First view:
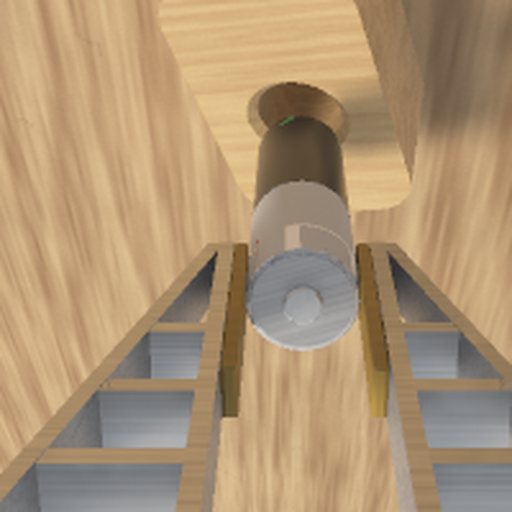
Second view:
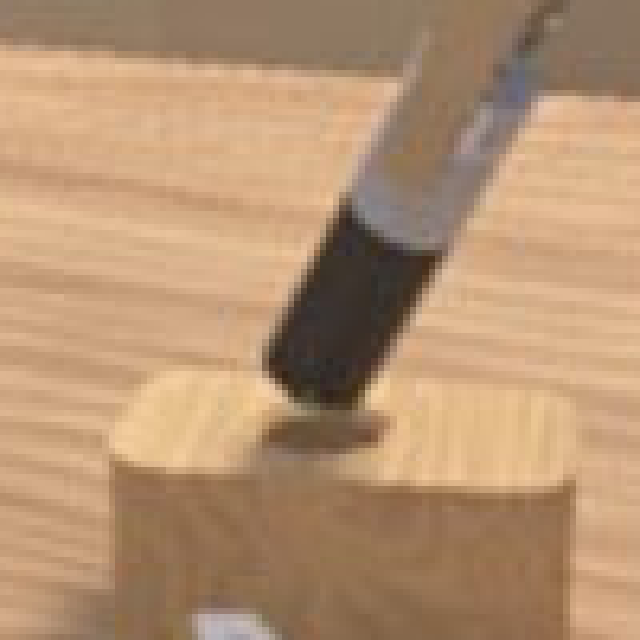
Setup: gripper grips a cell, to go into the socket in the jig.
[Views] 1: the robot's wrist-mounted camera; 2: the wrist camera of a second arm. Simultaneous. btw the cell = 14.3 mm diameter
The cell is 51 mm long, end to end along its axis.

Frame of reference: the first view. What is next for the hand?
Swing the cell's tail end 5 degrees left and 29 degrees away from the camera, pivoting on its tip. Shift the cell 1.7 mm left. Then slide it straight in.
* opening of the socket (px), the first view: [298, 119]
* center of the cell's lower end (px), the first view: [299, 154]
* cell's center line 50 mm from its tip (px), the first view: [303, 301]
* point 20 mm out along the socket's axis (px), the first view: [276, 208]
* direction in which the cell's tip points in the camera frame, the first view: [0.00, -0.34, 0.94]
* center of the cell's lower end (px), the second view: [313, 374]
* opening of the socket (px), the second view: [320, 425]
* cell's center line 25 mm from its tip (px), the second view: [393, 230]
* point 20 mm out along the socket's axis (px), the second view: [321, 278]
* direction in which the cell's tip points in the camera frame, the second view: [-0.25, 0.69, 0.68]
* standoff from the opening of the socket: 7.6 mm
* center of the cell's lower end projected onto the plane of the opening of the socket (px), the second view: [313, 430]
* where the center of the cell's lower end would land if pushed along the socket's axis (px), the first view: [307, 122]
